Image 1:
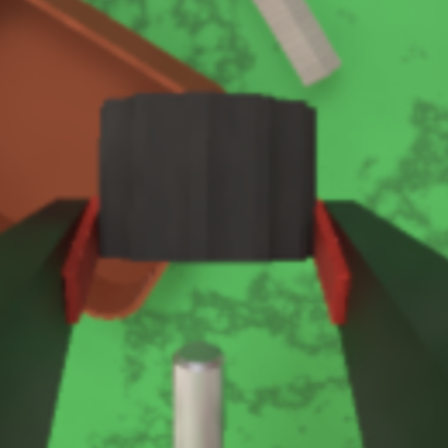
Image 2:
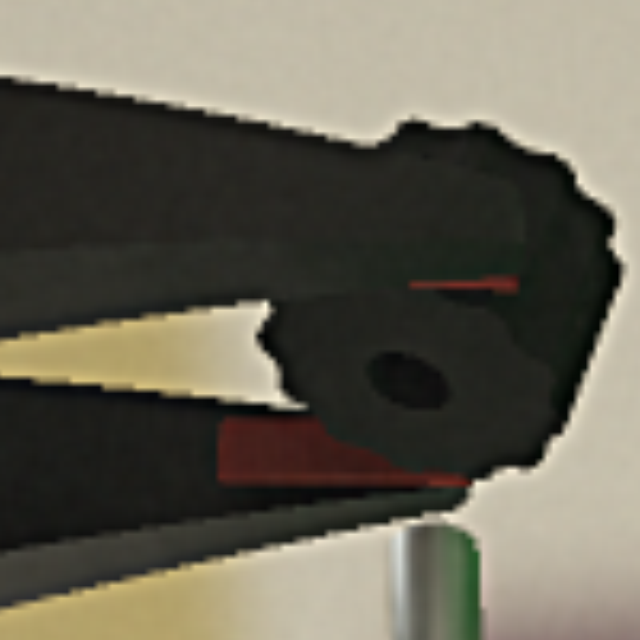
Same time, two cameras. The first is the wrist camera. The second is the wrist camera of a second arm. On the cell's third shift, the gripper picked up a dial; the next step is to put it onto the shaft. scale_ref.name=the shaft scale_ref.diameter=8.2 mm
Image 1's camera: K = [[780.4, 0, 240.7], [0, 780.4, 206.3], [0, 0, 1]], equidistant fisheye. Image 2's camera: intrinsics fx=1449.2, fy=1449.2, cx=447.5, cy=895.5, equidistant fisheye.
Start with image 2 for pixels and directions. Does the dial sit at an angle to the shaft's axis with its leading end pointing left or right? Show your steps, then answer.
Leading end at (408, 382)
10 mm back along its center line: (442, 307)
If it were straight, that would be at (405, 301)
The difference has a component of 36.6 px right
At about 10.22 px/mm, that's 36.6 / 10.22 = 3.6 mm
Its tail end leans asin(3.6 / 10) = 21° that way, so its leading end points left
Answer: left
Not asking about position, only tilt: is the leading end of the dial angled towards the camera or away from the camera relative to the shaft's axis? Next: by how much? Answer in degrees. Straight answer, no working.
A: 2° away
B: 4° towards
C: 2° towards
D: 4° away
C
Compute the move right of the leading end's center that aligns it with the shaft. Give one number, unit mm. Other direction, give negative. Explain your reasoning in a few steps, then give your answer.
Leading end at (408, 382), shaft at (431, 539)
Gap along the axis ≈ 16.9 mm
Pushed straight on, it lands at (413, 534)
Its miss has a component of 18.1 px left
Scale that way ≈ 11.17 px/mm
Offset = 18.1 / 11.17 = 1.6 mm
Answer: 1.6
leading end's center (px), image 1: (205, 256)
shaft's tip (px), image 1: (199, 352)
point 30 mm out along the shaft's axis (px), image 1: (199, 164)
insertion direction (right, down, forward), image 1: [-0.02, 0.93, 0.36]
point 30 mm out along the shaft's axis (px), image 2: (421, 284)
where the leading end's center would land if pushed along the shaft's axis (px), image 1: (205, 358)
